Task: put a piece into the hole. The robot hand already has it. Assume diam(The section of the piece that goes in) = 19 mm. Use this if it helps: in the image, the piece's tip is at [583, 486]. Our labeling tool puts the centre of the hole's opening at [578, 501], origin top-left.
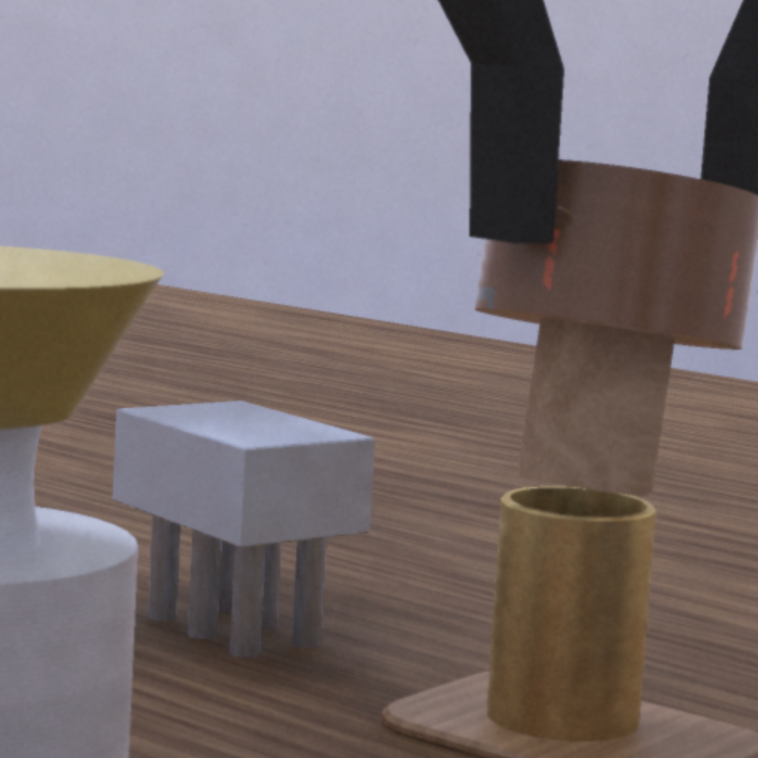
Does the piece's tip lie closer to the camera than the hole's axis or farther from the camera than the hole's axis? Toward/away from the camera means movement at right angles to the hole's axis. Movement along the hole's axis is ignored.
Closer

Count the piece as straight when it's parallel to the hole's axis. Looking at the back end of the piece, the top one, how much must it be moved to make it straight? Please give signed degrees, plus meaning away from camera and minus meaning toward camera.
-9°

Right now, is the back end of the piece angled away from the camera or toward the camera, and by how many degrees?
Away from the camera, 9 degrees

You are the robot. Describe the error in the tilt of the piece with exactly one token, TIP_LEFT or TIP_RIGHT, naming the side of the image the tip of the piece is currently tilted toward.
TIP_LEFT

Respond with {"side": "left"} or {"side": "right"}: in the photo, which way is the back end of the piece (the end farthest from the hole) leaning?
{"side": "right"}
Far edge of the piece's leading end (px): [583, 485]
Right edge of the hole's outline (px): [647, 506]
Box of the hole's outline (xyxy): [510, 487, 646, 516]
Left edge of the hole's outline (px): [510, 496]
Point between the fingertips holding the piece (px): [628, 237]
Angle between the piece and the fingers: 10 degrees
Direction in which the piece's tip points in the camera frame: [-0.15, 0.99, -0.01]
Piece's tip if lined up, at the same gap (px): [579, 484]
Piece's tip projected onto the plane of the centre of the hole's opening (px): [582, 504]
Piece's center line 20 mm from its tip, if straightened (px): [594, 345]
